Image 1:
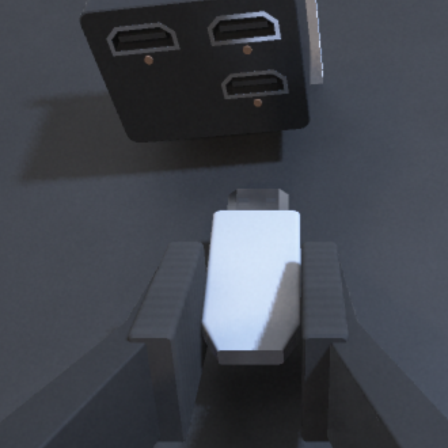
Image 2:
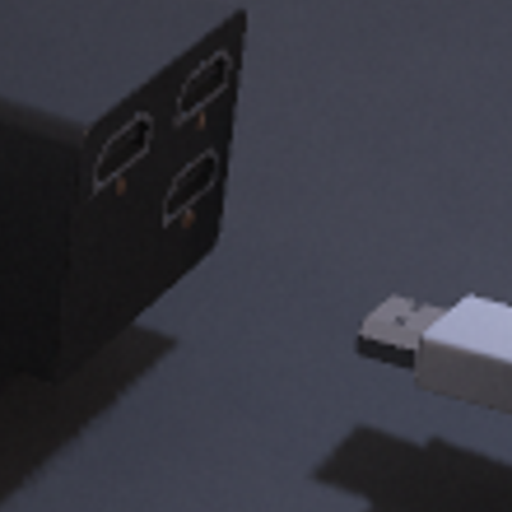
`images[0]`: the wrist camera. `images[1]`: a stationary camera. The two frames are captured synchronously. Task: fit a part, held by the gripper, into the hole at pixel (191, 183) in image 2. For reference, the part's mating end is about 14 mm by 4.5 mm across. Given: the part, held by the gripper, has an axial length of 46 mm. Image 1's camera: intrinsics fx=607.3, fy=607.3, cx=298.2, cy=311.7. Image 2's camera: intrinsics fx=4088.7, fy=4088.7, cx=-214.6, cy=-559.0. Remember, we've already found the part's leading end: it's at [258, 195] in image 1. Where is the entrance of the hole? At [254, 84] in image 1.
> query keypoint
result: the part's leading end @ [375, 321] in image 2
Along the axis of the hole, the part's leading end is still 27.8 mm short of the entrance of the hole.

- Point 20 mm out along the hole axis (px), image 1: [249, 136]
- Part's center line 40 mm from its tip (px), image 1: [251, 331]
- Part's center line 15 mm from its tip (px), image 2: [484, 352]
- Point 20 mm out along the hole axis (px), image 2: [329, 229]
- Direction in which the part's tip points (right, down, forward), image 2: [-0.87, -0.16, 0.46]
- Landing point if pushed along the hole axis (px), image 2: [184, 255]
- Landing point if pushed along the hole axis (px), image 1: [263, 121]
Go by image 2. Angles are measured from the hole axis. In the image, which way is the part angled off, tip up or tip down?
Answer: Tip down
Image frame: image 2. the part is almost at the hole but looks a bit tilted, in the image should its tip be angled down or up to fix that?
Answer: its tip should be angled up.
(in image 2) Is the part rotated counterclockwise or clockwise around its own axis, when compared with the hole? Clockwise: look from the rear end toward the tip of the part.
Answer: Clockwise
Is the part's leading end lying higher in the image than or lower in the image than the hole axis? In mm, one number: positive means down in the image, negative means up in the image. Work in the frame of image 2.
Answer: 9.3
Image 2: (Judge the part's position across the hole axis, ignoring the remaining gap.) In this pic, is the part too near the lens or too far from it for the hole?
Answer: Too far
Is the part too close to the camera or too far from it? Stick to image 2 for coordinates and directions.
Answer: Too far
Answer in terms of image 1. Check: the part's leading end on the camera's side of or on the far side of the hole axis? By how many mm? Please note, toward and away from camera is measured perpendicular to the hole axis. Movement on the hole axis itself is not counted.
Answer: Far side, 10.6 mm
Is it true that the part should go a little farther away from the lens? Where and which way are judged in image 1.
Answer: No
